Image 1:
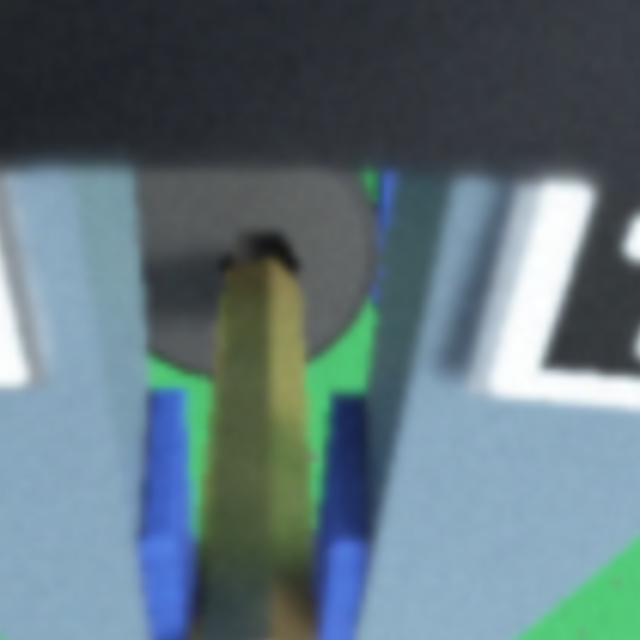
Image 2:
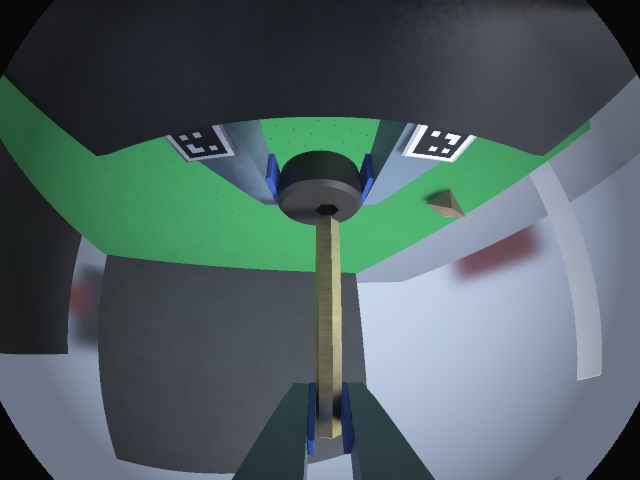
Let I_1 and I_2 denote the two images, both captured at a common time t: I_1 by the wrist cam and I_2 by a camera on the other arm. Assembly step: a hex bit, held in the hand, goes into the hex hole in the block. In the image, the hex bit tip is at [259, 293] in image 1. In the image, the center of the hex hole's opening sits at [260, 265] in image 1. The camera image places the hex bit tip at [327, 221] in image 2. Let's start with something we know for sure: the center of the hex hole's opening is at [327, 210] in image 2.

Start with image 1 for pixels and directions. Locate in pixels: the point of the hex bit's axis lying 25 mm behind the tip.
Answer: [257, 370]
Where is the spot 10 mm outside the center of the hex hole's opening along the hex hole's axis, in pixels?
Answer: [259, 291]
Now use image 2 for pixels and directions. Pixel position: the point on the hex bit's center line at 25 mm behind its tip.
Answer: [327, 282]
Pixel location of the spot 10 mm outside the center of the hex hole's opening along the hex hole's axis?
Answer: [327, 232]
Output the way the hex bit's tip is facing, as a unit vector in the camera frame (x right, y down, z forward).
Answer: [0.00, -0.92, 0.38]
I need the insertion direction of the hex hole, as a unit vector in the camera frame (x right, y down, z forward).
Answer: [0.00, -0.92, 0.38]
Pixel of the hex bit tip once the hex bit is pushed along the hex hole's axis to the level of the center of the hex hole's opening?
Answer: [327, 212]
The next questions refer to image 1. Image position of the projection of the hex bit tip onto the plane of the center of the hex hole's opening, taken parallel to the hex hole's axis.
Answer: [260, 282]
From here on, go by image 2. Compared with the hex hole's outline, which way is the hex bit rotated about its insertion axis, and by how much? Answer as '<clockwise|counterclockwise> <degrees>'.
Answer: counterclockwise 14
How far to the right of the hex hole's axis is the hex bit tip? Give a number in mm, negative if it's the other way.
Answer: 0
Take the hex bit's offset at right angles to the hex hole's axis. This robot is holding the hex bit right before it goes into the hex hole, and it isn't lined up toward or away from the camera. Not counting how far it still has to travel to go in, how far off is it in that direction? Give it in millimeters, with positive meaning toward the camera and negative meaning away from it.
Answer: -2 mm
